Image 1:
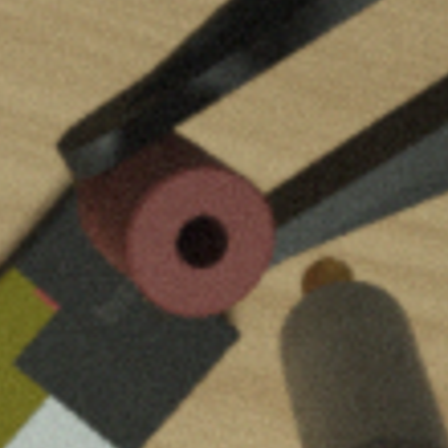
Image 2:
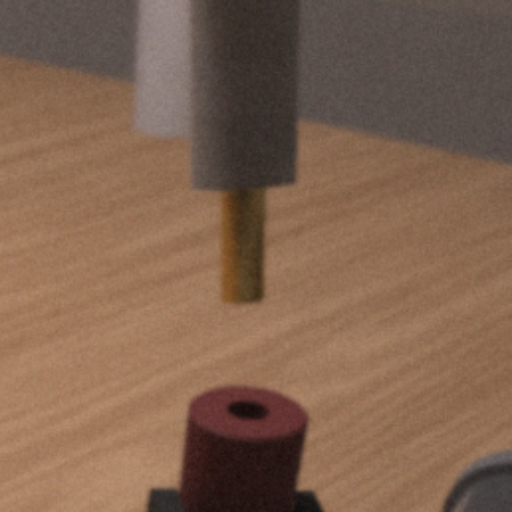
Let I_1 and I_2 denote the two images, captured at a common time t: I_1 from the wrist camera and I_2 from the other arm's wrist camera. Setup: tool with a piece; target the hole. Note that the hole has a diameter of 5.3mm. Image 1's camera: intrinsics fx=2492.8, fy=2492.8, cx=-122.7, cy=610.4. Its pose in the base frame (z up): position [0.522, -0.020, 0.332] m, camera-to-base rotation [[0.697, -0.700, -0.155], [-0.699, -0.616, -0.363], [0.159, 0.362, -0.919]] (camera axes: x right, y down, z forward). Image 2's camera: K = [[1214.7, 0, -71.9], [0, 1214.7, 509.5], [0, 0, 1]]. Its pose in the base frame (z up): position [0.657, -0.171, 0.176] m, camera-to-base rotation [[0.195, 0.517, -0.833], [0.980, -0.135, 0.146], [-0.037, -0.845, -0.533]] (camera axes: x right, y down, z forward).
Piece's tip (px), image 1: (326, 280)
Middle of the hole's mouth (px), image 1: (202, 242)
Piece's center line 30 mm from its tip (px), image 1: (372, 433)
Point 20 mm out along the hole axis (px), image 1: (260, 289)
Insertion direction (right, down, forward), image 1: [-0.14, -0.35, 0.93]
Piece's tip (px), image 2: (242, 300)
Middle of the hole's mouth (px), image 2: (248, 410)
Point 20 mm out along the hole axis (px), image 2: (269, 257)
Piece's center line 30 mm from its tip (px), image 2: (244, 19)
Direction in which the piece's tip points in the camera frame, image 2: [0.07, 0.95, 0.30]
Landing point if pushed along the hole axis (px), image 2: (225, 432)
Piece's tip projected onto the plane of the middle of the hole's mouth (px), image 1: (272, 241)

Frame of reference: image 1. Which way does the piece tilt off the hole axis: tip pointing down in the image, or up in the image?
Up

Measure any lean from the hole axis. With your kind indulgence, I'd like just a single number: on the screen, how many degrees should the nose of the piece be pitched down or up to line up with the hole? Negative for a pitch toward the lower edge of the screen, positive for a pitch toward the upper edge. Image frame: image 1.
-11°

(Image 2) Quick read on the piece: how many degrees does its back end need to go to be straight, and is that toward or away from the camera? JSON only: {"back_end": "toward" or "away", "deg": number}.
{"back_end": "toward", "deg": 13}

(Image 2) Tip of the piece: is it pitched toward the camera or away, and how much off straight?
Toward, 13°

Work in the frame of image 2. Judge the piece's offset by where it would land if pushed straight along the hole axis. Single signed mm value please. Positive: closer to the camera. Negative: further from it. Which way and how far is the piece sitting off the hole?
6.6

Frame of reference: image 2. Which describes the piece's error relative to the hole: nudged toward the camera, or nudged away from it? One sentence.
It's nudged toward the camera.

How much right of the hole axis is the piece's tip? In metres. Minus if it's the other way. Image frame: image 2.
-0.0024

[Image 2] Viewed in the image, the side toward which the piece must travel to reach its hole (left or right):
Right

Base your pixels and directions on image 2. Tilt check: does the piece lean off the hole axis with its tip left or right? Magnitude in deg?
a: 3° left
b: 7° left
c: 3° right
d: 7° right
d
